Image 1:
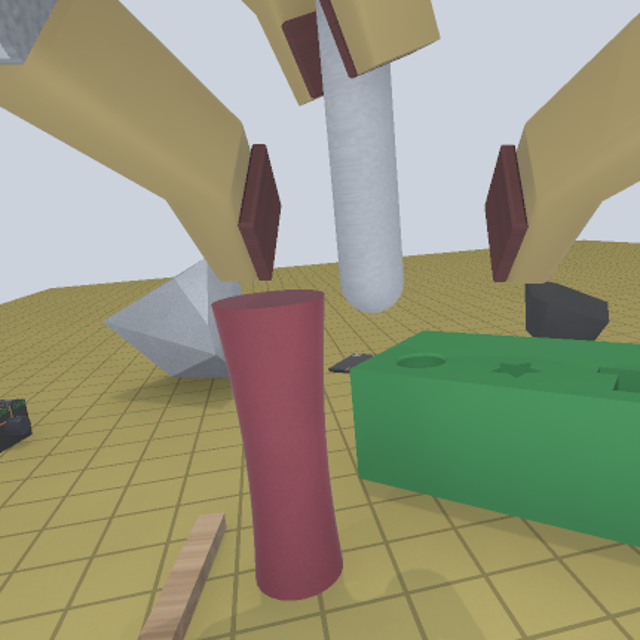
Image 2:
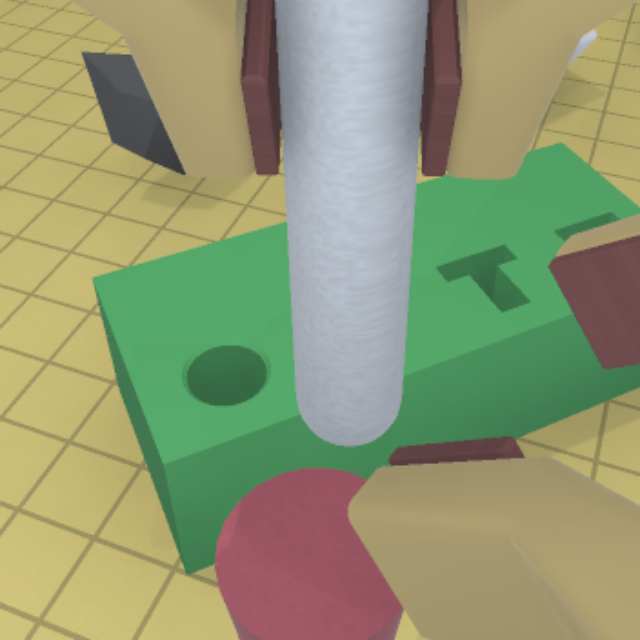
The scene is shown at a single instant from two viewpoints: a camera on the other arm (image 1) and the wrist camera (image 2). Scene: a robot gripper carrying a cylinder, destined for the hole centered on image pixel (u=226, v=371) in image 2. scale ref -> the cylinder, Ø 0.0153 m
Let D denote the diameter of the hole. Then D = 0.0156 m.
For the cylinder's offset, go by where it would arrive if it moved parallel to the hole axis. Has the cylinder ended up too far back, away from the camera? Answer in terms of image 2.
No

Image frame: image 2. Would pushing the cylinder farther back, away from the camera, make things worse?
No

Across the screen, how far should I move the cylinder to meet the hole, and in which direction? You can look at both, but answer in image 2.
20 mm to the left
